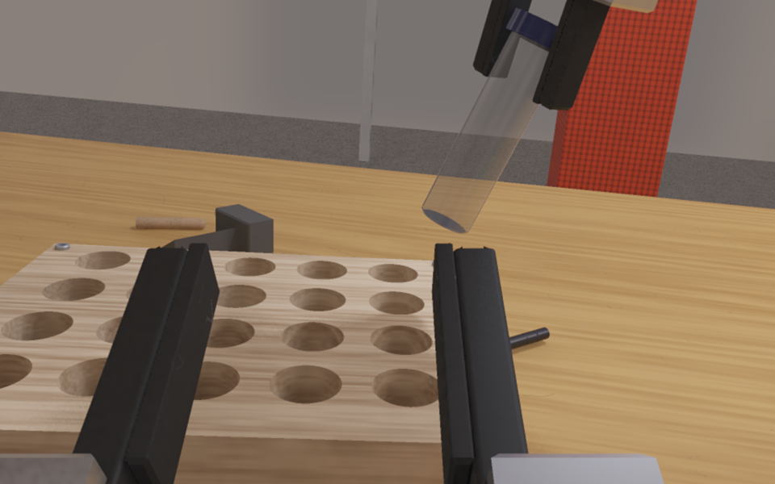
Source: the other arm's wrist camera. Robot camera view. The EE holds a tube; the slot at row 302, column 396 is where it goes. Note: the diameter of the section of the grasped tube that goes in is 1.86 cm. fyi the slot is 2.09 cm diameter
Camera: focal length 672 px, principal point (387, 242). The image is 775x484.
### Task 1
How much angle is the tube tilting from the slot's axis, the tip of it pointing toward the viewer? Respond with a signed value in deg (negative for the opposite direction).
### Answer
2

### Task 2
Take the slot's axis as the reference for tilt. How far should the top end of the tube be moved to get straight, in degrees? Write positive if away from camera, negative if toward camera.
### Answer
-2°

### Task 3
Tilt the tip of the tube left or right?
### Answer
Right

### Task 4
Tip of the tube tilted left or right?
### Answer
Left

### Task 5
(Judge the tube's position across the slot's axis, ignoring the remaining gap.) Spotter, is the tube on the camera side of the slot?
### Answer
Yes
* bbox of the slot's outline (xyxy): [369, 291, 424, 314]
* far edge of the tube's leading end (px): (443, 214)
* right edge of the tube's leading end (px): (465, 231)
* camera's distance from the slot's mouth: 25.3 cm
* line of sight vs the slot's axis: 66°
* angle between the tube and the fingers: 15°
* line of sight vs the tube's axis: 77°
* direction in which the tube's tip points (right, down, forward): [-0.43, 0.85, 0.29]
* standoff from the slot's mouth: 35 mm
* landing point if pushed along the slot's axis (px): (435, 313)
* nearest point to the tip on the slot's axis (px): (403, 212)
